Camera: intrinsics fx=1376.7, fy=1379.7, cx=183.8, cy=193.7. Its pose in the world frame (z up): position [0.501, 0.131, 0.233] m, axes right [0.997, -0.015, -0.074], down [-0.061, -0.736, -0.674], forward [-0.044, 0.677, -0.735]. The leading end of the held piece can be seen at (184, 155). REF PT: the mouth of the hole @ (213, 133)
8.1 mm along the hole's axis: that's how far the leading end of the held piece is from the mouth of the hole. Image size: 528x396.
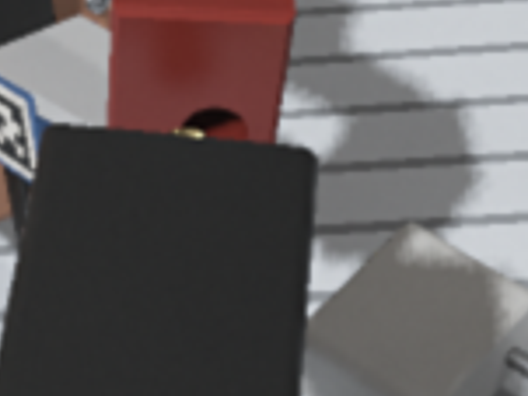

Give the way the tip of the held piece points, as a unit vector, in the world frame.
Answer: [0.06, 0.96, -0.28]
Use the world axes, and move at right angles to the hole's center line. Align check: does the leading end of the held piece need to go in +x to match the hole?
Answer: Yes
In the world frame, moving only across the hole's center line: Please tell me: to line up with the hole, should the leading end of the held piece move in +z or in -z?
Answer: -z
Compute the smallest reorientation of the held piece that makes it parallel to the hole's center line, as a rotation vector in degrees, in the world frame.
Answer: [13, 0, 4]
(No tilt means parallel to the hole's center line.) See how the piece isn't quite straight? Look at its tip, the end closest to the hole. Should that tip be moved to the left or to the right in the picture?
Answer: Left
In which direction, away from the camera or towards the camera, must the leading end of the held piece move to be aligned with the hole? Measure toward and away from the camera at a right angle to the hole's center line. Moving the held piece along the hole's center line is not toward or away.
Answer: Away
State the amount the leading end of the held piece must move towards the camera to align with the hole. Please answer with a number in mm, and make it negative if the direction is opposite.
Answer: -4
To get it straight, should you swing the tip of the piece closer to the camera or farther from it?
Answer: closer
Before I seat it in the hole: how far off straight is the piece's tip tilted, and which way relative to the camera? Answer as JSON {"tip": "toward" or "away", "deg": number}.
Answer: {"tip": "away", "deg": 13}
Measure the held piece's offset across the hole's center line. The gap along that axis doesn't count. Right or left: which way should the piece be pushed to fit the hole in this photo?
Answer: It should be pushed to the right.
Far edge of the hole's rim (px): (214, 158)
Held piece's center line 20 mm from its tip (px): (172, 247)
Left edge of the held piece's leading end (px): (153, 155)
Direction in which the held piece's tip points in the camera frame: [0.07, -0.52, 0.85]
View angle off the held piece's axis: 30 degrees
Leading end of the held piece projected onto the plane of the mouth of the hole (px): (183, 111)
